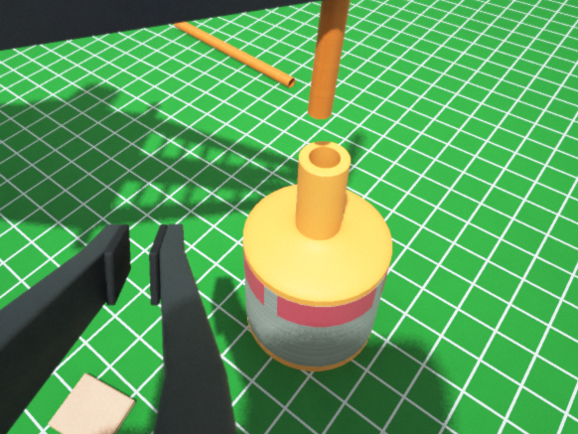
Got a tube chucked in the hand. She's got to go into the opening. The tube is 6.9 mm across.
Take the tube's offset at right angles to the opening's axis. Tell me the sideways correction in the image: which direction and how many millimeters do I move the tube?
Right, 2.7 mm

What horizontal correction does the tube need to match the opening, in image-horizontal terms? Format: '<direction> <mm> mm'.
right 2.7 mm

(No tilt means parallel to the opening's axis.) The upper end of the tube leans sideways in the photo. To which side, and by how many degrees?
Right, 3°

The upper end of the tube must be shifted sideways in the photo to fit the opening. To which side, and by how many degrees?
Left, 3°

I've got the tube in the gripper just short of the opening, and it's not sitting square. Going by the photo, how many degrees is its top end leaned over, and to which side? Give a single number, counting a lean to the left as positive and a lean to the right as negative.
-3°
